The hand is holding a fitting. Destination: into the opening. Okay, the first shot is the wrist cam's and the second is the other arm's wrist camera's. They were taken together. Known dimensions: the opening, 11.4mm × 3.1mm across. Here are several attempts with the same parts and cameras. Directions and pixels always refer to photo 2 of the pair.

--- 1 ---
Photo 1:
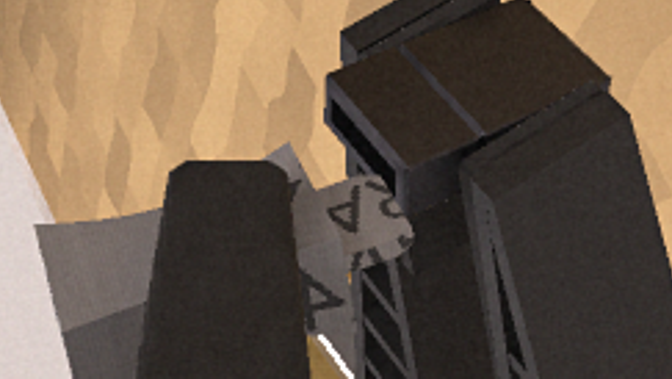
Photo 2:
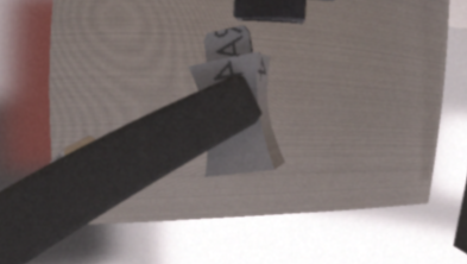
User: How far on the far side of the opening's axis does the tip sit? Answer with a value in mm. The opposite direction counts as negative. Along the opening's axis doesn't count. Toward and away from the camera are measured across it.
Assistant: 2

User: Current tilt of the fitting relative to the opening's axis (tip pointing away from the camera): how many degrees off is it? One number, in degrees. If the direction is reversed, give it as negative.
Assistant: 7

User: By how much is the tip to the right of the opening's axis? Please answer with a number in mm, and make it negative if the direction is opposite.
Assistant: -9
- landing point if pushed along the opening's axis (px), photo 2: (226, 19)

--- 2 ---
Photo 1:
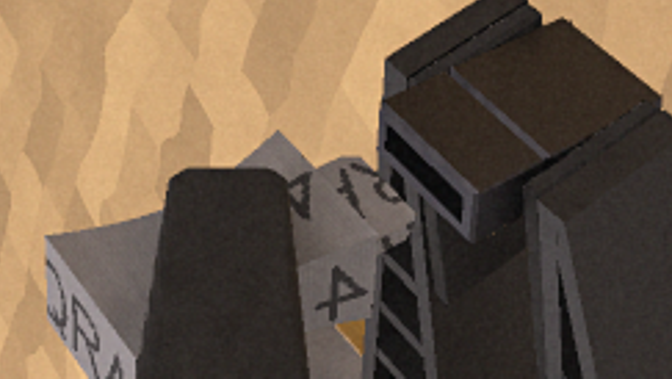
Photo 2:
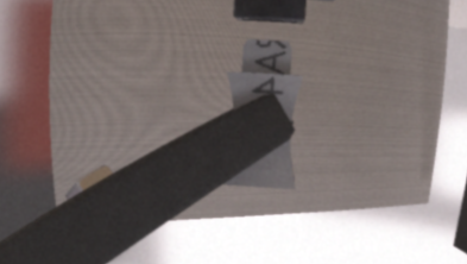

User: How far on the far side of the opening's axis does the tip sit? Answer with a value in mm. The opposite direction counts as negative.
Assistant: 0

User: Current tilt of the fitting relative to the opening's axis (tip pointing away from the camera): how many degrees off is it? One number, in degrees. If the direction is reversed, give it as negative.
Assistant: 0

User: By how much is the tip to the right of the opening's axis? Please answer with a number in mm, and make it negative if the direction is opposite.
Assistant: 0
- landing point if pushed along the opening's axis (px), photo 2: (269, 20)

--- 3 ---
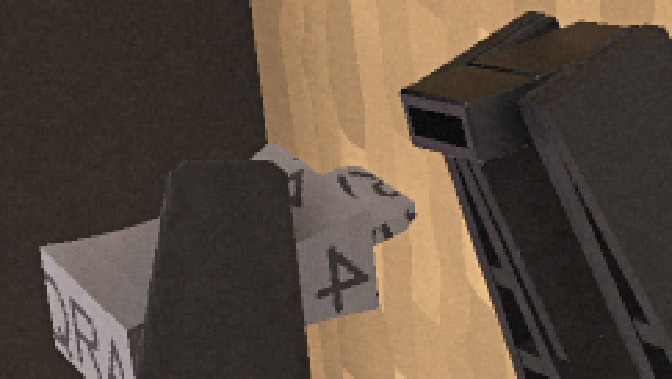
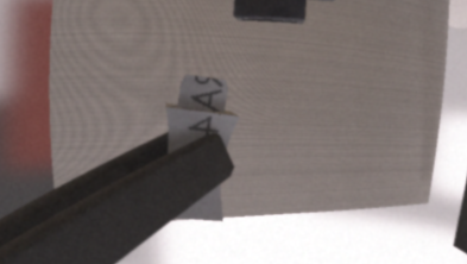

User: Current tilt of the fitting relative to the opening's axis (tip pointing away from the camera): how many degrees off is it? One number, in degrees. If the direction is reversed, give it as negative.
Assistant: 1

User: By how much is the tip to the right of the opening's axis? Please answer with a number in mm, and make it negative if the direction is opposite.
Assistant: -13
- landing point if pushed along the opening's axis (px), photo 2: (208, 18)

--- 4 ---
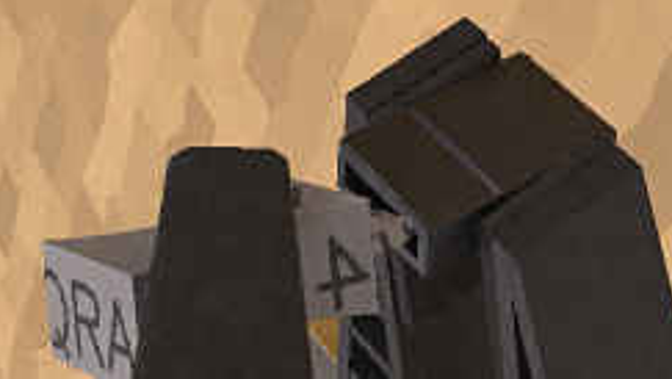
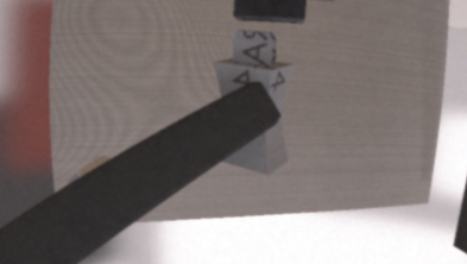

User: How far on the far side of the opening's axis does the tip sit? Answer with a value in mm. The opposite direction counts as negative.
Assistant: 3

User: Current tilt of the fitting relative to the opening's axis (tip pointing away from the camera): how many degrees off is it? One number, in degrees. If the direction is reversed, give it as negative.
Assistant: -11

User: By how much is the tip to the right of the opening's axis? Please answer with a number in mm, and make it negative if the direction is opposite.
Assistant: -3
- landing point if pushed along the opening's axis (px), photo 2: (255, 21)

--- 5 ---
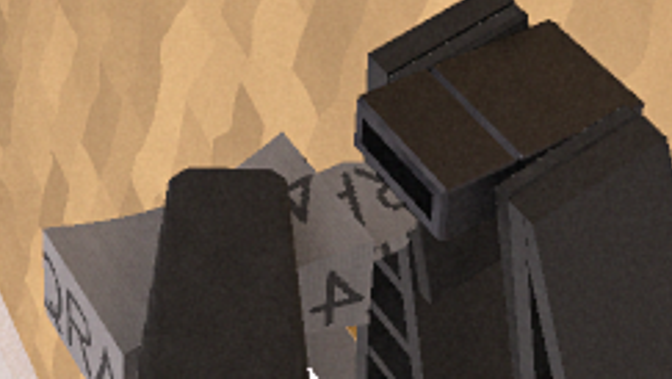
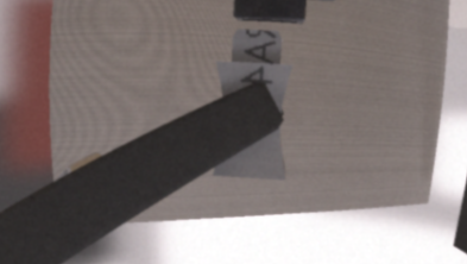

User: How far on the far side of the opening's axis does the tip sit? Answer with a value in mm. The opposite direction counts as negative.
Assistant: 0

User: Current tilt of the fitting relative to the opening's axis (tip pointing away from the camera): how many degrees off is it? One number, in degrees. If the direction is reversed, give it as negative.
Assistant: 0

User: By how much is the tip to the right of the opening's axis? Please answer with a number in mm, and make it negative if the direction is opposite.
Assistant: -2
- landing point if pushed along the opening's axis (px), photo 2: (258, 19)
